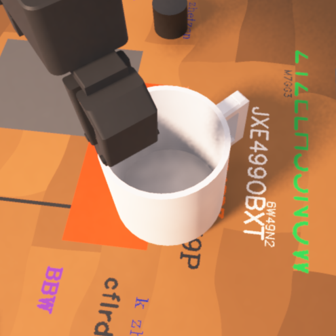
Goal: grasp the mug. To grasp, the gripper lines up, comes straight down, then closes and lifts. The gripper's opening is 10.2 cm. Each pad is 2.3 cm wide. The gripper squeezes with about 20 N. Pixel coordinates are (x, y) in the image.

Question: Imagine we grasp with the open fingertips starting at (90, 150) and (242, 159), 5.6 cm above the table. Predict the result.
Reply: It's held firmly, and lifts cleanly.
